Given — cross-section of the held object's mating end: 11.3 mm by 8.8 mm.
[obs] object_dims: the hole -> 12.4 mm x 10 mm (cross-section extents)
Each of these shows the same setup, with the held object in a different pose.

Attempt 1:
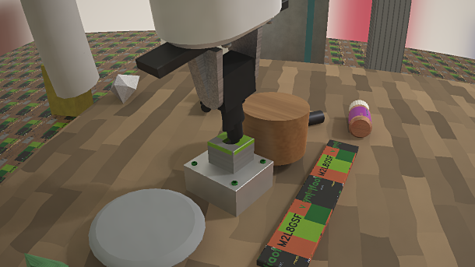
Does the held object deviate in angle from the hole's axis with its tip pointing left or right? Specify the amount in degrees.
5° right
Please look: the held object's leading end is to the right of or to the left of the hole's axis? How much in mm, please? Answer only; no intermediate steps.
3 mm right
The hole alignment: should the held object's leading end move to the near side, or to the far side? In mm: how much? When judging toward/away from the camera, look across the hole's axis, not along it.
3 mm to the near side

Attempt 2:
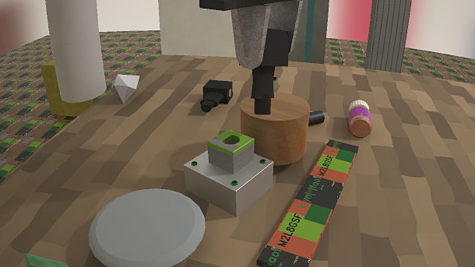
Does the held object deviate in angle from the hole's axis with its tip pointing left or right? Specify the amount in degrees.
1° left
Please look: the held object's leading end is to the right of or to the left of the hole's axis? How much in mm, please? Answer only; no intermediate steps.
21 mm right
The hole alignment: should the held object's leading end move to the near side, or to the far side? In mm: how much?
8 mm to the near side
